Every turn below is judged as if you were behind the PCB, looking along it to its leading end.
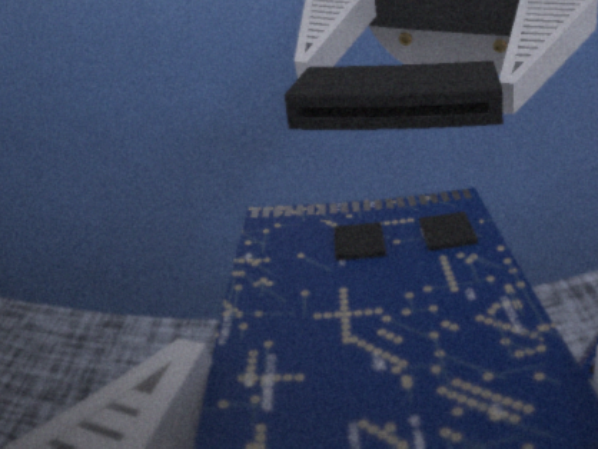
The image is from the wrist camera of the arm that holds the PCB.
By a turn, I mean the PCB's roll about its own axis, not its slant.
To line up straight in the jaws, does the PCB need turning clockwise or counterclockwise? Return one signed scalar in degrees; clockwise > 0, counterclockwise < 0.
0.0
